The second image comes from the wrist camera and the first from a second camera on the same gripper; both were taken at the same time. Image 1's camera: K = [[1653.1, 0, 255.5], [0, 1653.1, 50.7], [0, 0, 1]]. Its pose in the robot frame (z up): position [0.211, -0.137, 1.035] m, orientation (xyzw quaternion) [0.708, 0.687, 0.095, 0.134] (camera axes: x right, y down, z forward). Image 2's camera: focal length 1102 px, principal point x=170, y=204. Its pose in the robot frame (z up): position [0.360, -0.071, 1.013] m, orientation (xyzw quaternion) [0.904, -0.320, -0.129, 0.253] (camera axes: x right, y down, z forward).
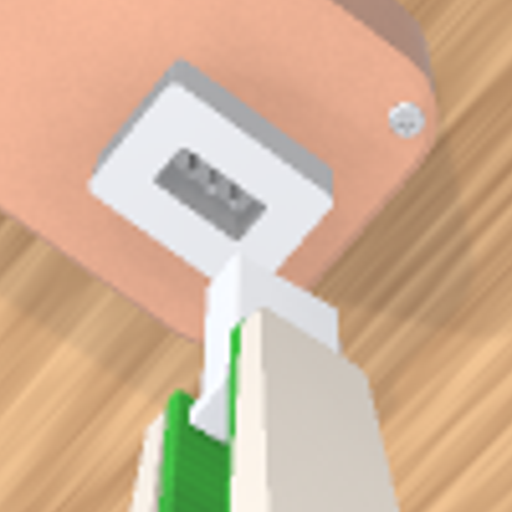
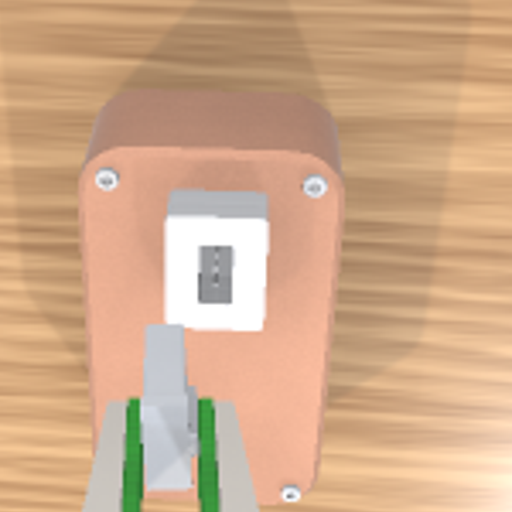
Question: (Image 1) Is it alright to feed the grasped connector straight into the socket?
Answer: No. Tilt the grasped connector's tail end 4° left and 7° closer to the camera, pivoting on its leading end. Twist it 3° clockwise, as seen from its tail end. Move the grasped connector 8 mm left and 2 mm farther from the camera. Then guide it straight in.
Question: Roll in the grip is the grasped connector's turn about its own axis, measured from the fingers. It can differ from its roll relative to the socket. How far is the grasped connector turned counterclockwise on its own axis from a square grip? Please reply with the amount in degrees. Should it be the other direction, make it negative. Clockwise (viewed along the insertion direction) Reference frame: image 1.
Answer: 3
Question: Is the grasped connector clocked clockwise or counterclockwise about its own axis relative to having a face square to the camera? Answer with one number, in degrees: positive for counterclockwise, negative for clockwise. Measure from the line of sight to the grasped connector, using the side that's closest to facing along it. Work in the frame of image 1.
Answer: -35
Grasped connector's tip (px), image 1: x=272, y=299
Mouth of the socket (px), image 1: x=210, y=194
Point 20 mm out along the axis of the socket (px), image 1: x=195, y=273
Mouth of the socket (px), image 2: x=215, y=275
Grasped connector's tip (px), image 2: x=166, y=358
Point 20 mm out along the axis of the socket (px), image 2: x=210, y=352
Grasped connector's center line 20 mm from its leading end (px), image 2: x=166, y=445
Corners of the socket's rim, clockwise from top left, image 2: x=199, y=245, x=233, y=246, x=231, y=304, x=198, y=303
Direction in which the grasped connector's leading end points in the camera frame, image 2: [0.00, -0.44, 0.90]
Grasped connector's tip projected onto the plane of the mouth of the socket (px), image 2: x=179, y=246
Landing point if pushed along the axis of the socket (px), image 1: x=282, y=184
